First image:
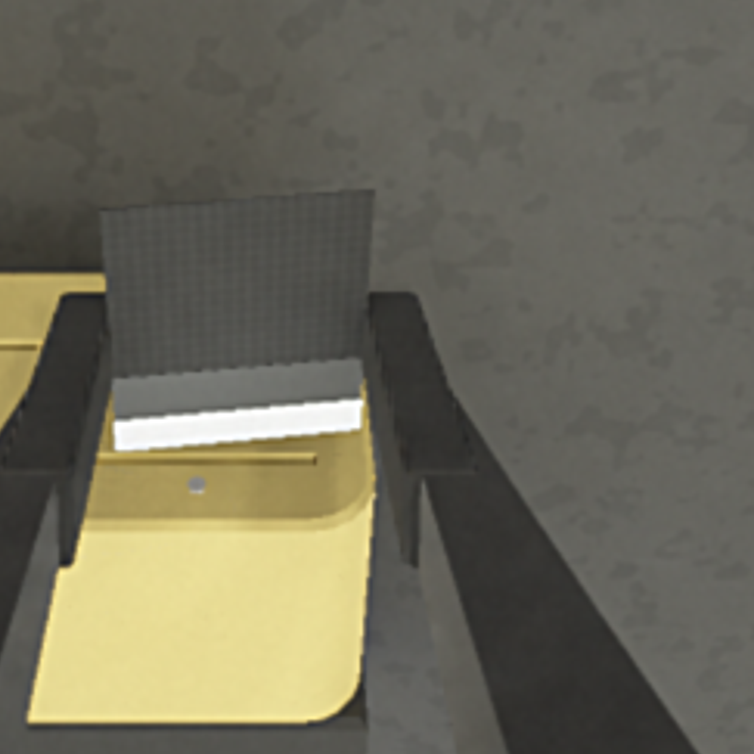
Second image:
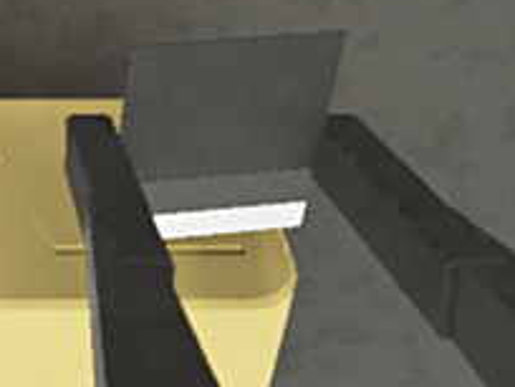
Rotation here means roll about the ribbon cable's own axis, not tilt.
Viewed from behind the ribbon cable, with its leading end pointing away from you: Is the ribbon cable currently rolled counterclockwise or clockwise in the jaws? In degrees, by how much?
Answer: 7 deg counterclockwise
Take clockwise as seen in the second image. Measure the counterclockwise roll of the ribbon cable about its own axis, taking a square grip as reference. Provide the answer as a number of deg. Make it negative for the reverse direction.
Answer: 7
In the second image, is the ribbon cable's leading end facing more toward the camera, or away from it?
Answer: away
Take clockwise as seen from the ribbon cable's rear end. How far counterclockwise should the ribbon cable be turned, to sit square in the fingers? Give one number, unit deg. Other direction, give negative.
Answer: -7
